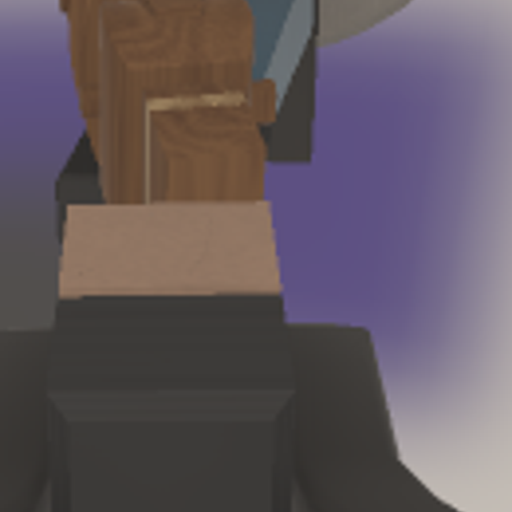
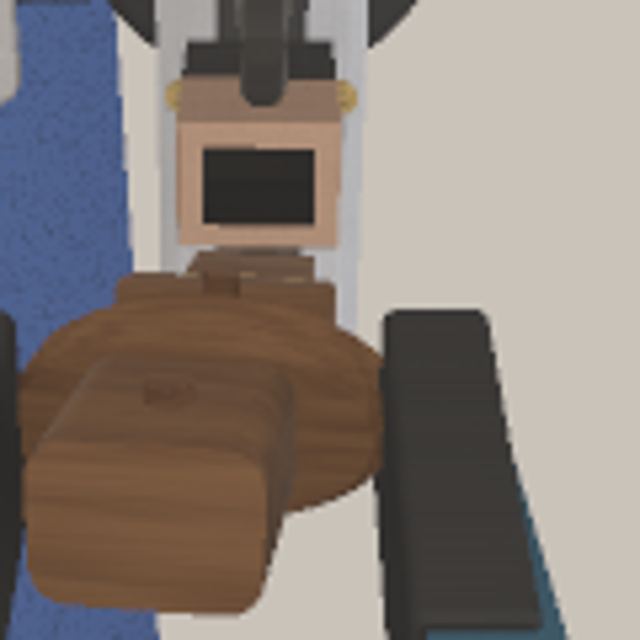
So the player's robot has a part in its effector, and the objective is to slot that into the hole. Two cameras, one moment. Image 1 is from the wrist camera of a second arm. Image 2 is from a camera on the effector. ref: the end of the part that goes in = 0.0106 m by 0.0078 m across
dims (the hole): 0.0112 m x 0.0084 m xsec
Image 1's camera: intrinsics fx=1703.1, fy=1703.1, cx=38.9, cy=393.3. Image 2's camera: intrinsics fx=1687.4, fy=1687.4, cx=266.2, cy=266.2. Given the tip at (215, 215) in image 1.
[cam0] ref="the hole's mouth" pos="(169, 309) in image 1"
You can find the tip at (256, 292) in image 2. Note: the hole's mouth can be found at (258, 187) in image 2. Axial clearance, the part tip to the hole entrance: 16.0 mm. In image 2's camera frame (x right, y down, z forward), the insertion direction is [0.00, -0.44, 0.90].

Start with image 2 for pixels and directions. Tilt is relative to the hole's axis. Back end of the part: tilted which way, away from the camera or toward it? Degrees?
Toward the camera, 9°
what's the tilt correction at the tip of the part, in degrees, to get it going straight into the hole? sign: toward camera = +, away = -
+9°
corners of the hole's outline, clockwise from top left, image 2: (202, 147), (315, 148), (313, 226), (202, 225)
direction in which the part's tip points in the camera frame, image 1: [0.11, 0.60, -0.79]
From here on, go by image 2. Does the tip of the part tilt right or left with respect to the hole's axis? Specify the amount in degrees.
right, 8°
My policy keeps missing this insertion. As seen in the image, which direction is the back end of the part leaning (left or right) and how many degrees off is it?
Left, 8 degrees
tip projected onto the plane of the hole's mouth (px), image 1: (221, 306)
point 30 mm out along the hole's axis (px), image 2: (257, 327)
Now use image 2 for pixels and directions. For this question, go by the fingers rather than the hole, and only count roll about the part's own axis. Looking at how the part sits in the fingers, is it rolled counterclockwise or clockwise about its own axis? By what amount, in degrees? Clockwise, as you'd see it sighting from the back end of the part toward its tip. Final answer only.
clockwise, 1°
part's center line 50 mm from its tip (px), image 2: (148, 520)
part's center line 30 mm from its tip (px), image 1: (153, 47)
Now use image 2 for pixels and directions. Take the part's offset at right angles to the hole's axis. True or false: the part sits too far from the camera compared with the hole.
True
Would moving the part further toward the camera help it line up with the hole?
Yes
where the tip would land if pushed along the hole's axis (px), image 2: (257, 220)
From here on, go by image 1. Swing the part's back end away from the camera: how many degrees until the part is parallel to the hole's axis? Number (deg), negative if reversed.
+8
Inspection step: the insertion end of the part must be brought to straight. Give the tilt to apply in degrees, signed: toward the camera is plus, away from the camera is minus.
8°
